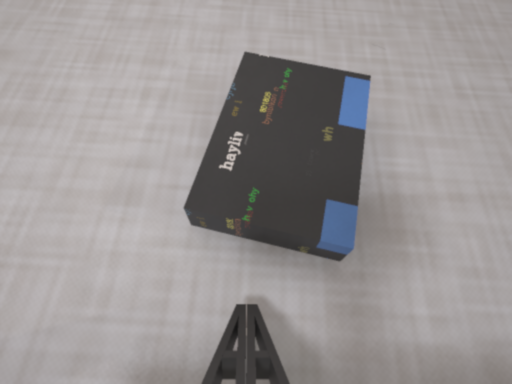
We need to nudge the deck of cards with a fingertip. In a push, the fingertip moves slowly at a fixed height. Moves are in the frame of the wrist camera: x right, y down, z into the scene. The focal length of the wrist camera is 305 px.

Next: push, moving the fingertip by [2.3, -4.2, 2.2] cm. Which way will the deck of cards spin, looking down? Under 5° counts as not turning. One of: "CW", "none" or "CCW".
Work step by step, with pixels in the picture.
The push goes from [246, 312] to [304, 190].
In the picture, it goes mostly up.
The center of mass is at [287, 145].
The push's line passes right of the center of mass.
Pushing up, right of the center of mass, turns it counterclockwise.
Answer: CCW

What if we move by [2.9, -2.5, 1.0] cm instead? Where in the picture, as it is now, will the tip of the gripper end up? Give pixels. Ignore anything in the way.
[326, 233]

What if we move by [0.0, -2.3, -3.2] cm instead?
[243, 269]

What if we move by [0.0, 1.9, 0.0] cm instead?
[246, 370]
